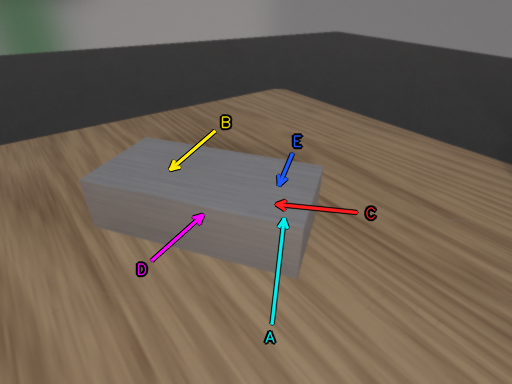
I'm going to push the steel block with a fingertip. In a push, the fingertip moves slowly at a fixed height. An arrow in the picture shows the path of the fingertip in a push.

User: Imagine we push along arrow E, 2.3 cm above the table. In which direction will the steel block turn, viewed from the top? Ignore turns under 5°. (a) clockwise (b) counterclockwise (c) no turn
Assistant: a

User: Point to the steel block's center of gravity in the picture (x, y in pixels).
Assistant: (209, 196)
